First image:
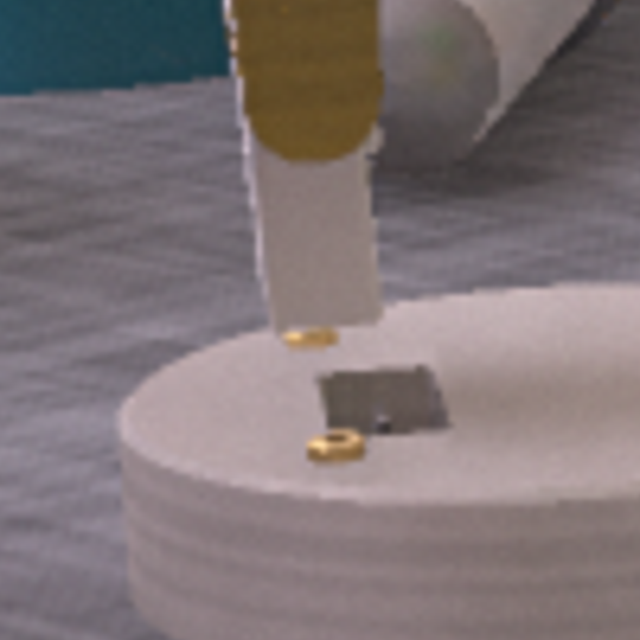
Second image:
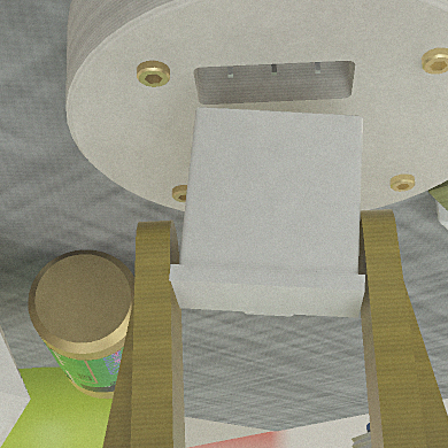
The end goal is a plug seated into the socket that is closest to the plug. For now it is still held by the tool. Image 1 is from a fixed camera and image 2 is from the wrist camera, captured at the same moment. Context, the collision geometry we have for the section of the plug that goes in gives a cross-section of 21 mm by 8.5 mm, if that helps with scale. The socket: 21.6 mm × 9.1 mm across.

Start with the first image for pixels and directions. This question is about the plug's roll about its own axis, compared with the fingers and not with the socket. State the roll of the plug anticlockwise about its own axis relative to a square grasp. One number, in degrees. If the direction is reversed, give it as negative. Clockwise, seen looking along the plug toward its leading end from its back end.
0

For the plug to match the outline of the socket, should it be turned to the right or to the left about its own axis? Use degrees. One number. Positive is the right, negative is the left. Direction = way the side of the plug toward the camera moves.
0

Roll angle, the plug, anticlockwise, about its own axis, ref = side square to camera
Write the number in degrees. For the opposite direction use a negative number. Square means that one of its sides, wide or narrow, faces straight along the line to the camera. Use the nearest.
1

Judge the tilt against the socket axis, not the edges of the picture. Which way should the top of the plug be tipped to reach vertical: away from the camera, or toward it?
away

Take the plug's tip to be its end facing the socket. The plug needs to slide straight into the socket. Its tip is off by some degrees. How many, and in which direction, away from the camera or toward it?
7 degrees, away from the camera.

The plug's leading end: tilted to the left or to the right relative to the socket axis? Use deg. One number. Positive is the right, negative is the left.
2

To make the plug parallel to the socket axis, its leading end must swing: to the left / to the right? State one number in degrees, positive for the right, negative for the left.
-2

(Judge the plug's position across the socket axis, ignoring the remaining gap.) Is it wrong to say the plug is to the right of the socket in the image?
Yes

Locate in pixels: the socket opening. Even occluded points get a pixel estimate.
(382, 401)

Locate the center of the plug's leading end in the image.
(318, 284)

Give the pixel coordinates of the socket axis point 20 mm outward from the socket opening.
(365, 142)

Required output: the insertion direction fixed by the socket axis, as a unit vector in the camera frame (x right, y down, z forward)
[0.07, 0.95, 0.29]

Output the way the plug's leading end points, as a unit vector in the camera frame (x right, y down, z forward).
[0.11, 0.91, 0.40]

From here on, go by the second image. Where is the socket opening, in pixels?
(274, 83)

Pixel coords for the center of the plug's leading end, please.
(279, 128)

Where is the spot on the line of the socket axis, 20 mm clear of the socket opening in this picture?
(283, 217)

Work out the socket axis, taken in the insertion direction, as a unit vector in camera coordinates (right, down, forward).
[-0.06, -0.96, 0.28]

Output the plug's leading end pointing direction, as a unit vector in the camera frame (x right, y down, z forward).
[0.05, -0.94, 0.33]

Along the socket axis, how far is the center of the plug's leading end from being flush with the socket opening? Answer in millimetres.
9.4 mm

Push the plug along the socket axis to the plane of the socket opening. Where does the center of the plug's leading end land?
(275, 65)

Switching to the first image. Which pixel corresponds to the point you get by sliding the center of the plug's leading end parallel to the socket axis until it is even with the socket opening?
(327, 405)
